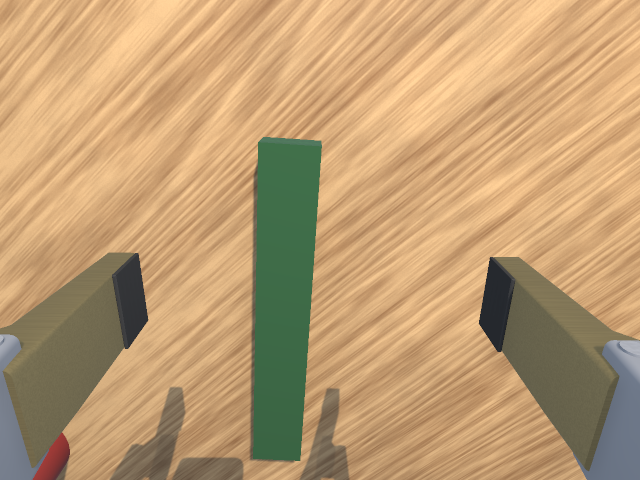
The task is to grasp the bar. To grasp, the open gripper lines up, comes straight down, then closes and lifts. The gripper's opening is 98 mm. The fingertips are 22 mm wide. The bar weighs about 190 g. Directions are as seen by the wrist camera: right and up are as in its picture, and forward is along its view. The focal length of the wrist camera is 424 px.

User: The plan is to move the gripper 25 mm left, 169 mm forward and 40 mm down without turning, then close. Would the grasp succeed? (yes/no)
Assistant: yes

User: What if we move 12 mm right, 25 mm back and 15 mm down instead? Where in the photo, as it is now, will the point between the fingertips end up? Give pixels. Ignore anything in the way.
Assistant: (365, 369)

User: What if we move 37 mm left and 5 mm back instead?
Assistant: (180, 291)

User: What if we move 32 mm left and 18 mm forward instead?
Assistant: (217, 282)

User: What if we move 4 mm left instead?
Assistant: (299, 290)

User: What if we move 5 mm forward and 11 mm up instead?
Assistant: (314, 251)

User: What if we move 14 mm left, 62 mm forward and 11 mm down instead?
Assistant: (283, 298)

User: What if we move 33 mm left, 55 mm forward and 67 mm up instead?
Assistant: (238, 113)

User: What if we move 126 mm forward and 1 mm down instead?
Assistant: (317, 265)
